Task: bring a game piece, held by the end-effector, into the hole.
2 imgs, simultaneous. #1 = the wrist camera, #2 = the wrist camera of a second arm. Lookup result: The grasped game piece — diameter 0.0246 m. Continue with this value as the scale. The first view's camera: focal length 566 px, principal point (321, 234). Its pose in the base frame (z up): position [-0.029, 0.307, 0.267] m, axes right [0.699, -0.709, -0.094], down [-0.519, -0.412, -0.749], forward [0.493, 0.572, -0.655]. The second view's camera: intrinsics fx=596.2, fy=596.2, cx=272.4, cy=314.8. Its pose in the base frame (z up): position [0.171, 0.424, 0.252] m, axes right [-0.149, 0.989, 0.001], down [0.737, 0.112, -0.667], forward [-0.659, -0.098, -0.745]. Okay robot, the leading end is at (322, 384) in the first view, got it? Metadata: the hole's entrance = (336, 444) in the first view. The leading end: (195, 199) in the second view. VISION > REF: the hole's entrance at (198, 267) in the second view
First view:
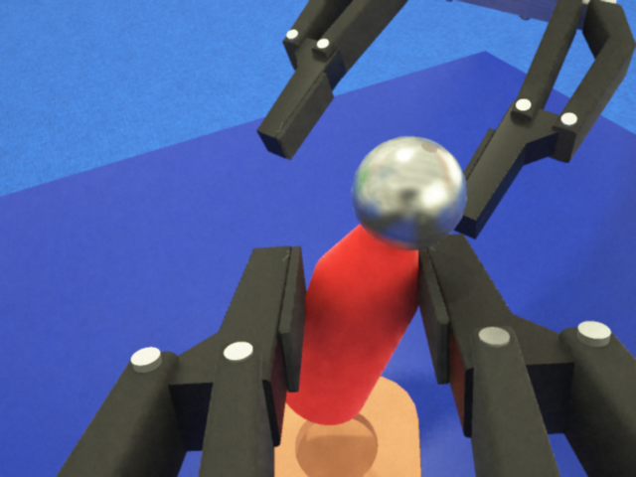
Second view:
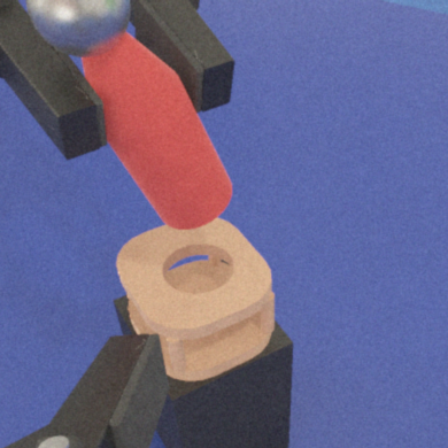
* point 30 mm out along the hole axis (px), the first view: (327, 387)
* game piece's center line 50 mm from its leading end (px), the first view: (381, 254)
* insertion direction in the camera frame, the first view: [0.09, 0.75, 0.66]
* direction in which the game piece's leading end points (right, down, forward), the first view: [-0.25, 0.72, 0.65]
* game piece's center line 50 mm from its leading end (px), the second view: (116, 66)
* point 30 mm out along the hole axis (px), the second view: (189, 198)
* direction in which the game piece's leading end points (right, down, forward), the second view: [0.28, 0.49, 0.83]
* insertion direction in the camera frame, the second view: [0.00, 0.67, 0.75]
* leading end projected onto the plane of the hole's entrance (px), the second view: (203, 268)
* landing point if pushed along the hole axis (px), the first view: (331, 440)
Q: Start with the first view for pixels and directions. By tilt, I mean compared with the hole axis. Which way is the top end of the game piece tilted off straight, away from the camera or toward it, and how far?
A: Toward the camera, 3.3 degrees
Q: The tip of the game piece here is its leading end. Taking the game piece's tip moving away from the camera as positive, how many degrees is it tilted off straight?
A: 3.3°
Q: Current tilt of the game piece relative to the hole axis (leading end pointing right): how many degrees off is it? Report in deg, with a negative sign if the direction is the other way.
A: -19.5
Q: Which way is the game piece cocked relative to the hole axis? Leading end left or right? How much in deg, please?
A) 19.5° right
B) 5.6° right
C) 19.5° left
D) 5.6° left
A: C
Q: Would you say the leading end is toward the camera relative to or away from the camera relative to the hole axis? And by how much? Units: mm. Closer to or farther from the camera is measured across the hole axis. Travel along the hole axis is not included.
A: away, 1.5 mm
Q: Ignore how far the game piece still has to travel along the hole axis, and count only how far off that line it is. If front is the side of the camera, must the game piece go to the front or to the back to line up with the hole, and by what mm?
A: To the front, 1.5 mm.
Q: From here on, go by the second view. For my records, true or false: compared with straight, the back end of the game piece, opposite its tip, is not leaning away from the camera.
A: True
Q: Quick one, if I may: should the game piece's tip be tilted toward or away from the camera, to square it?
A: Toward
